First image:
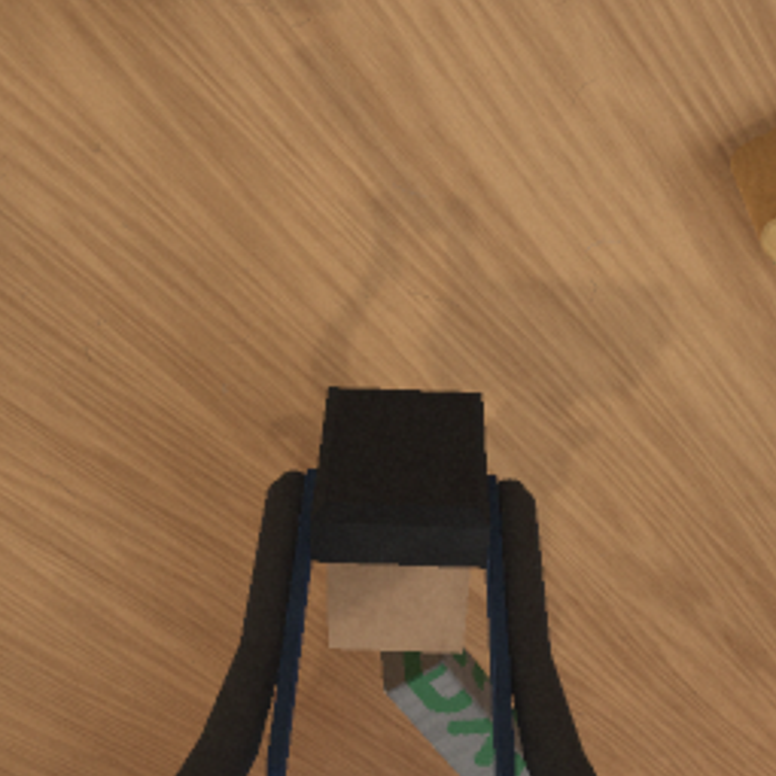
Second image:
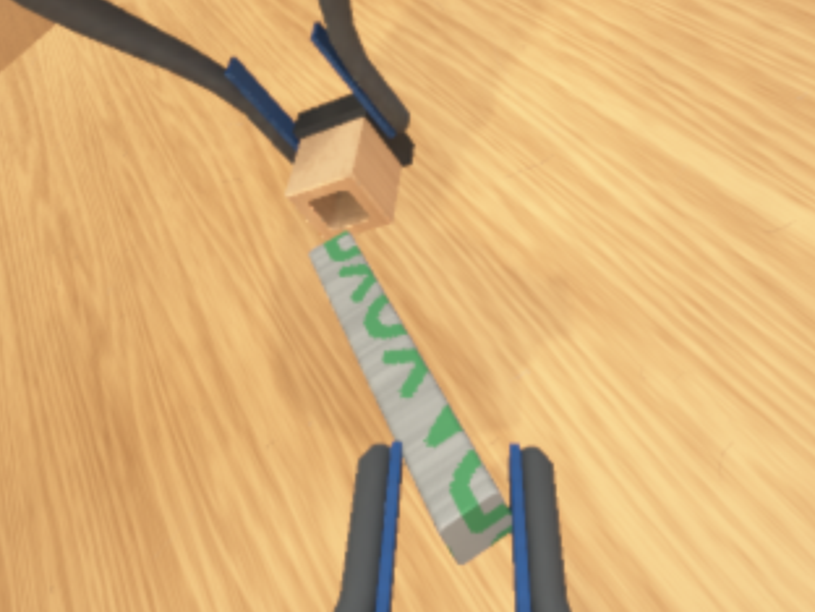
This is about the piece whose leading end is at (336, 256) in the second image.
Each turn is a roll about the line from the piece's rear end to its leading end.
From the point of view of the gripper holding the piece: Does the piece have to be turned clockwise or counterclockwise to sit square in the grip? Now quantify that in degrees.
22 deg clockwise

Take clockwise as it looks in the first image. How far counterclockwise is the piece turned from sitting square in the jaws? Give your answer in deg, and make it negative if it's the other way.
-22

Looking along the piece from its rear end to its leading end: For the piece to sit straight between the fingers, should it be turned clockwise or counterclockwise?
Clockwise
